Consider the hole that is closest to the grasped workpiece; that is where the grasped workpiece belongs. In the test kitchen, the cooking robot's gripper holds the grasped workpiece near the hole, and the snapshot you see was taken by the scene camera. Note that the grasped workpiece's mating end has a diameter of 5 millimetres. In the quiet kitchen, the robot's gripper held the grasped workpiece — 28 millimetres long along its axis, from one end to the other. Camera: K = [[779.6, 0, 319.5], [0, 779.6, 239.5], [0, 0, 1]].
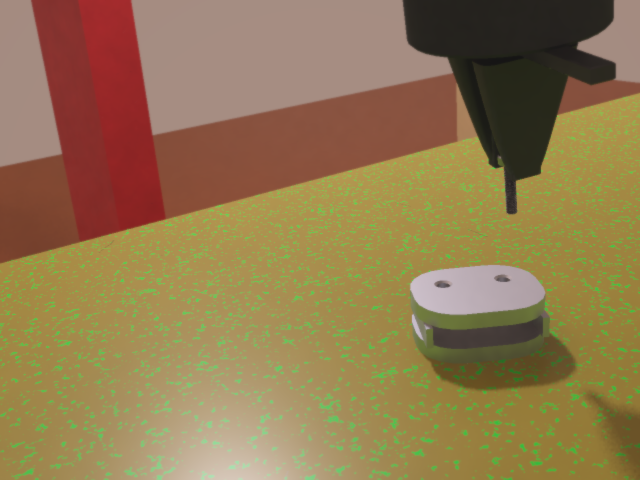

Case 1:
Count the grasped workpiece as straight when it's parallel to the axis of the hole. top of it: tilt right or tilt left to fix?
right

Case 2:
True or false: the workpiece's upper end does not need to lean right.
false

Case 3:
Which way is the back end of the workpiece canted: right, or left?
It's canted left.

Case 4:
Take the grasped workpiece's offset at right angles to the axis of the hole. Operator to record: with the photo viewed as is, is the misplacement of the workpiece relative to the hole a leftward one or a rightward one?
Rightward

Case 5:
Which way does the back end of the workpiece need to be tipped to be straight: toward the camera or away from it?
The back end needs to be tipped away from the camera.

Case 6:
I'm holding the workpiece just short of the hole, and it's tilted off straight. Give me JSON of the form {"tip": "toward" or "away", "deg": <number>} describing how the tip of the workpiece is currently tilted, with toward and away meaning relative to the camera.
{"tip": "away", "deg": 7}

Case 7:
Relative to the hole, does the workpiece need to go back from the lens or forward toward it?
Back from the lens, 7.3 mm.

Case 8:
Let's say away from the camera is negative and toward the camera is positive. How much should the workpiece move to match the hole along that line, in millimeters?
-7.3 mm
